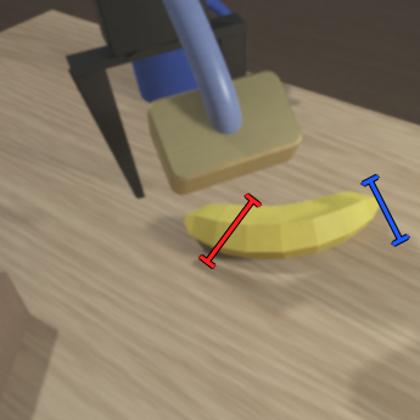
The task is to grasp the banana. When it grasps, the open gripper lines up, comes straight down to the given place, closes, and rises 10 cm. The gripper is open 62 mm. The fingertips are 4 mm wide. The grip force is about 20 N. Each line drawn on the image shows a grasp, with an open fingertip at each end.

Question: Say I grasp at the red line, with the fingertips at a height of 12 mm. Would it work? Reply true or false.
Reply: true
